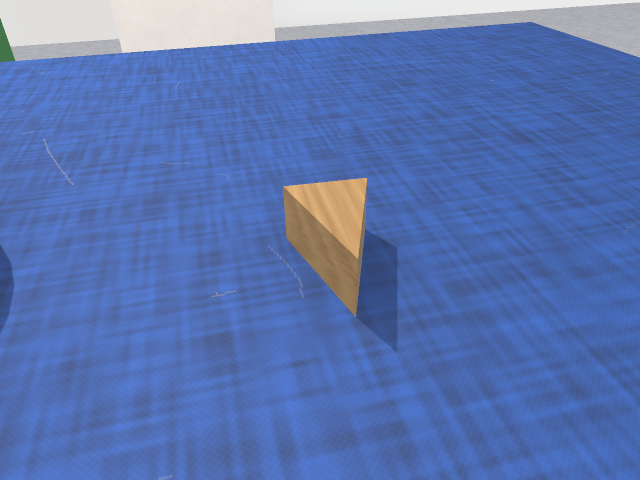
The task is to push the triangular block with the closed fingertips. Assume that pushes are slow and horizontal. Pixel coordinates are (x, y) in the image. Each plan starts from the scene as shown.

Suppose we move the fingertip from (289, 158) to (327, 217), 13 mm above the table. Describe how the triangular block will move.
It slides along with almost no turn.

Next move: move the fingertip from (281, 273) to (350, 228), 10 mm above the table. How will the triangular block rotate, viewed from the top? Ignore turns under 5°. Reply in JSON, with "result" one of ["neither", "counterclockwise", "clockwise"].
{"result": "counterclockwise"}

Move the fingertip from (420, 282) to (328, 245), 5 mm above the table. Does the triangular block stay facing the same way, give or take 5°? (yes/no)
no

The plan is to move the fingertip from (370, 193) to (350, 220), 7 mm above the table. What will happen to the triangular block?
It slides, and turns clockwise by about 5° (seen from above).

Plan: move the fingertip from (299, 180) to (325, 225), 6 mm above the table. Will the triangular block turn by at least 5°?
No

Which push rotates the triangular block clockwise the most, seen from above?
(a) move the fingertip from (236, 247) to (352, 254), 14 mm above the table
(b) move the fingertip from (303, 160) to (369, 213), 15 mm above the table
(b)
